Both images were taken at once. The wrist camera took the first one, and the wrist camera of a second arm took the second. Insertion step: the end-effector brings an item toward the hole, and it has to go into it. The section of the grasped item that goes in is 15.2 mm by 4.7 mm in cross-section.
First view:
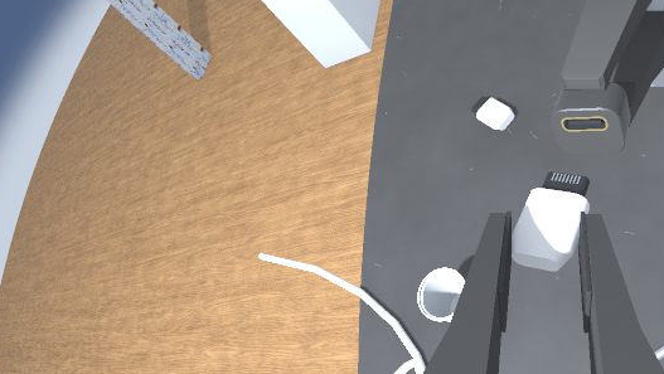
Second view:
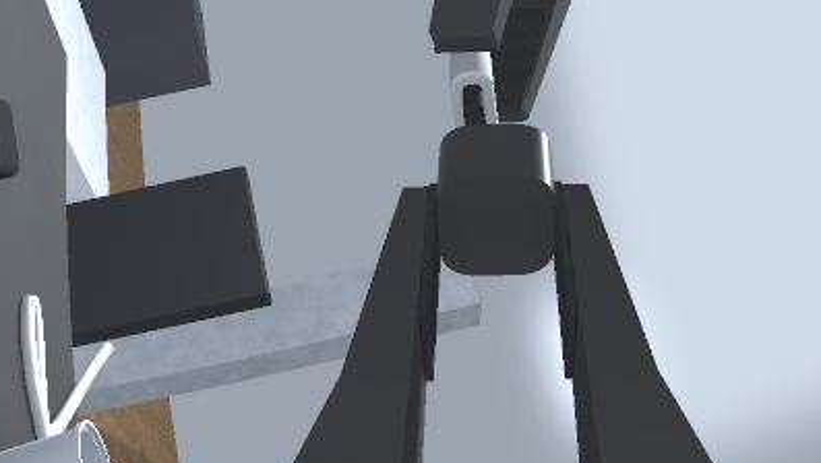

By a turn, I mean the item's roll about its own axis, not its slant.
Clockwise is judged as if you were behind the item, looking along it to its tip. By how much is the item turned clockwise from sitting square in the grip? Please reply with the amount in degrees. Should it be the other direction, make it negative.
-11.3

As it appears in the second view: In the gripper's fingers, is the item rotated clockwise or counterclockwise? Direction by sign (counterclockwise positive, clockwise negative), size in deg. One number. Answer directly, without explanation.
-11.3

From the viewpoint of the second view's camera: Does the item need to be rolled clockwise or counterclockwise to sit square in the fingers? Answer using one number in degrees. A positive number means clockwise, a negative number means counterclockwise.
-11.3

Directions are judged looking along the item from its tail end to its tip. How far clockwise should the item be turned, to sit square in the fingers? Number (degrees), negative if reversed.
11.3
